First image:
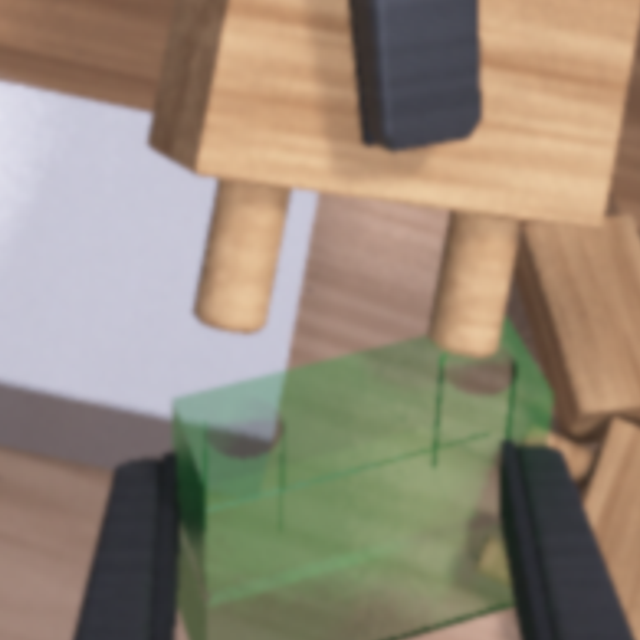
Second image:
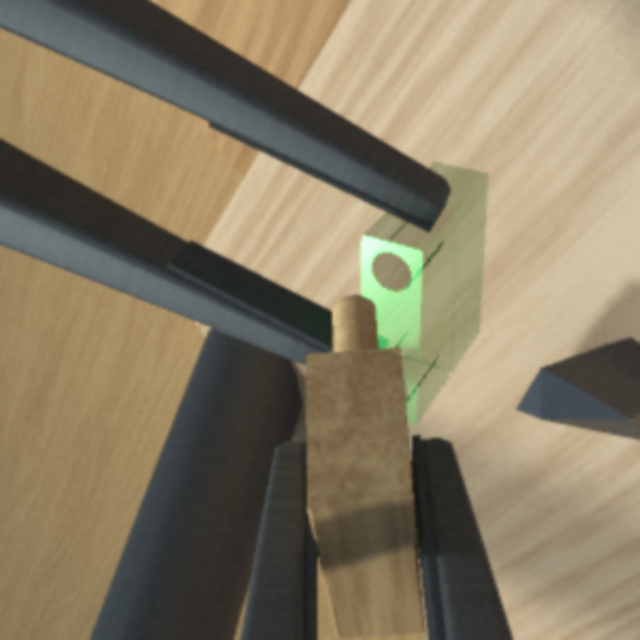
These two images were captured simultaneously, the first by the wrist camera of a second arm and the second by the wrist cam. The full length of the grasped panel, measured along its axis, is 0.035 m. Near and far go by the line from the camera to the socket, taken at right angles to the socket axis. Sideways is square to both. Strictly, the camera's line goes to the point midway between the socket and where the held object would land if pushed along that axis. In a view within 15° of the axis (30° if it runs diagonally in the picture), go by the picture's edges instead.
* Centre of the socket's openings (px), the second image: (390, 332)
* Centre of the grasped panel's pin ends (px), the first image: (347, 337)
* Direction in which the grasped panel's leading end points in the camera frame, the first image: [-0.19, 0.98, -0.05]

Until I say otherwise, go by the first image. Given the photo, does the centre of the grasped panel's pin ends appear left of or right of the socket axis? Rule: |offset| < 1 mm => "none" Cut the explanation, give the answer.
Left

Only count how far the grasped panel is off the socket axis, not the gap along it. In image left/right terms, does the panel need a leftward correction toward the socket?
No
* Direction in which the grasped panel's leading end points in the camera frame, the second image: [-0.02, -0.67, 0.74]
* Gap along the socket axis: 9 mm
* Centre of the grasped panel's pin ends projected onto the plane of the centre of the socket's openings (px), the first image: (344, 409)
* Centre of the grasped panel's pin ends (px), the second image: (360, 349)

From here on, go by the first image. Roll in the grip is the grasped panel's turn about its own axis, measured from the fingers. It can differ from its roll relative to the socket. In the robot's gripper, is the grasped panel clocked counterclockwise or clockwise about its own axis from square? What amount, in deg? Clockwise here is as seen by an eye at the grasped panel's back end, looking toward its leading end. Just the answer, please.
Counterclockwise, 4°
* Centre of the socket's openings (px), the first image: (363, 396)

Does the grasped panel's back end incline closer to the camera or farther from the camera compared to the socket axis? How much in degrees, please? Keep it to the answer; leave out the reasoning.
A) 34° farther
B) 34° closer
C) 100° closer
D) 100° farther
A

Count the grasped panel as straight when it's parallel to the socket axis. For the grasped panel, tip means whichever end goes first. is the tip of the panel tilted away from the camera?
no
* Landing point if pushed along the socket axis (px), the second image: (384, 319)
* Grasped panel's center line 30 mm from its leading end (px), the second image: (369, 537)
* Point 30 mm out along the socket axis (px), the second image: (300, 444)

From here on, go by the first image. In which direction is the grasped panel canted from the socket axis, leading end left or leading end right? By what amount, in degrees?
Left, 8°

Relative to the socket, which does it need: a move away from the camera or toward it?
away

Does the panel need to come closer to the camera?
No.
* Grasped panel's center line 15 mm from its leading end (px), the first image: (379, 167)
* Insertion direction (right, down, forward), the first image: [-0.01, 0.86, 0.51]

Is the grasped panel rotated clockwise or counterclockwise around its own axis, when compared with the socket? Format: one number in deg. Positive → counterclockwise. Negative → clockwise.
1

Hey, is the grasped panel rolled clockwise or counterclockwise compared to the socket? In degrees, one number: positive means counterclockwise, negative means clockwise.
1
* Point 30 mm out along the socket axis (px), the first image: (375, 136)
